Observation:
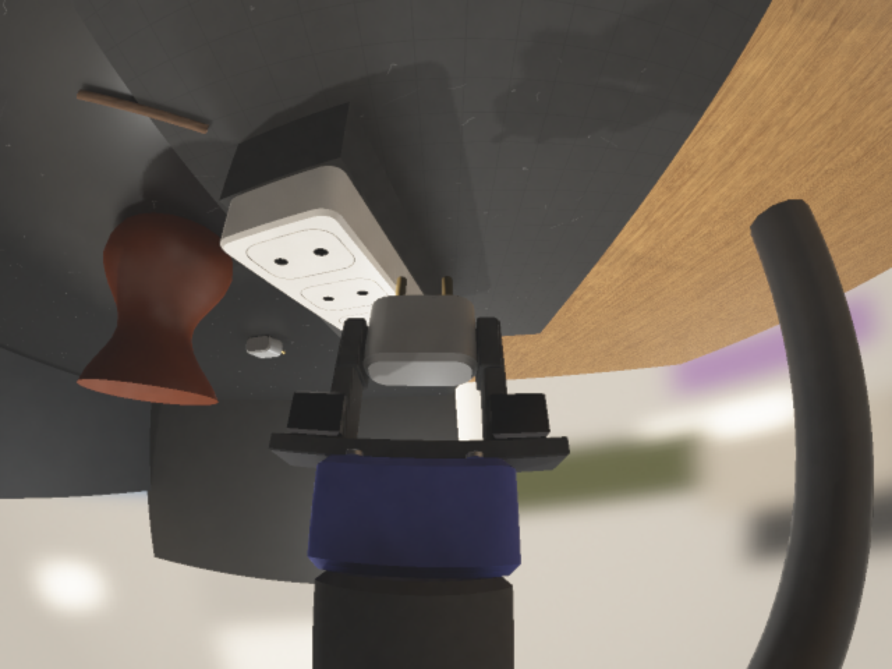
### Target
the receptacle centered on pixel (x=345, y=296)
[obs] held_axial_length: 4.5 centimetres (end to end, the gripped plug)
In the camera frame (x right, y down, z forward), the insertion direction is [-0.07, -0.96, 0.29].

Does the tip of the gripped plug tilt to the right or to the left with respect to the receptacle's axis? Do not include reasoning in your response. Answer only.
Right

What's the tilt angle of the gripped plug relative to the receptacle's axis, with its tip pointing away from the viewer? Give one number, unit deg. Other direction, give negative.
+18

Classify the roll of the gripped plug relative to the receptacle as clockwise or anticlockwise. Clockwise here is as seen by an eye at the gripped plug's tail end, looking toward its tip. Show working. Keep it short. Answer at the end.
Across its tip, its midline runs from (397, 279) to (452, 278)
Matched to the receptacle, that would run from (398, 282) to (451, 275)
So it's rolled about 11° clockwise
Answer: Clockwise

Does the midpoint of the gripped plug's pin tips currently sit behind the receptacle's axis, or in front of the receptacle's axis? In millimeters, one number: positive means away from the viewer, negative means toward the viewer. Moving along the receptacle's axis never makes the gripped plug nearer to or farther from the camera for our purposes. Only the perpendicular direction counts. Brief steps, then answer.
Tip at (424, 278), receptacle at (345, 296)
Gap along the axis ≈ 5.5 mm
Pushed straight in, it lands at (424, 267)
Its miss has a component of 28.1 px toward the viewer
Scale that way ≈ 0.94 px/mm
Offset = 28.1 / 0.94 = 29.9 mm
Answer: -29.9

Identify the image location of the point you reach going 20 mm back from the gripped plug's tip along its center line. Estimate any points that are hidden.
(422, 316)

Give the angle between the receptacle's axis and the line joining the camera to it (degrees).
67°

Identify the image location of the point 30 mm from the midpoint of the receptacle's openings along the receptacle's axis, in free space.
(343, 355)

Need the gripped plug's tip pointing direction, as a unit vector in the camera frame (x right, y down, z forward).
[0.00, -0.81, 0.58]

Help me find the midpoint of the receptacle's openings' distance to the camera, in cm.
18.0 cm

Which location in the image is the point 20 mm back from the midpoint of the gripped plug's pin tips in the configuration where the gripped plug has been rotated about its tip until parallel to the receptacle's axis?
(427, 324)

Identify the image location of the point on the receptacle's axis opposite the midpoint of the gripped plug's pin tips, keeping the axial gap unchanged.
(344, 306)
